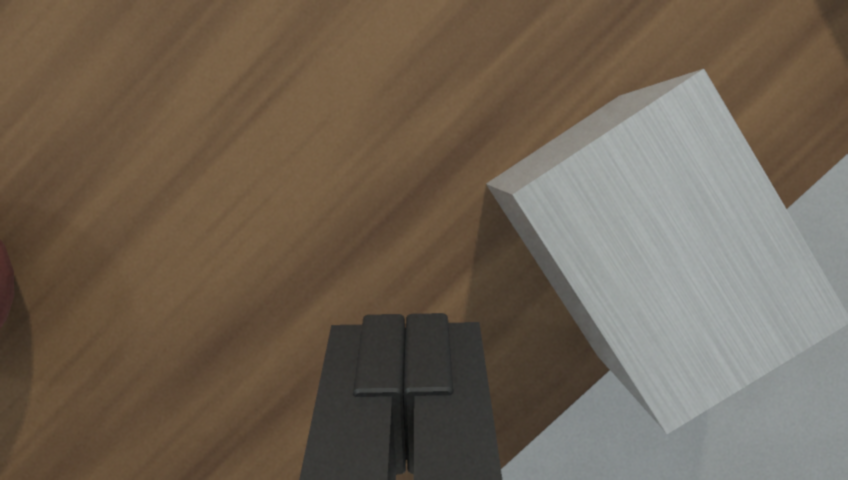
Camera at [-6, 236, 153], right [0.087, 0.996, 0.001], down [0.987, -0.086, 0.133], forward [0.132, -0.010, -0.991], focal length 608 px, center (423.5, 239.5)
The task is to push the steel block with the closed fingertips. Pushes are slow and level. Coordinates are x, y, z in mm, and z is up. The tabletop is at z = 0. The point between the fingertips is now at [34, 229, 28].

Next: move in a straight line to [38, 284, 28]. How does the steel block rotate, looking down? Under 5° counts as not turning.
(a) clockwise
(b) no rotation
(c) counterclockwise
c

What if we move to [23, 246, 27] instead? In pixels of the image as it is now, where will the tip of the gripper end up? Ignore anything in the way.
[483, 293]

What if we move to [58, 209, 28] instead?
[329, 467]
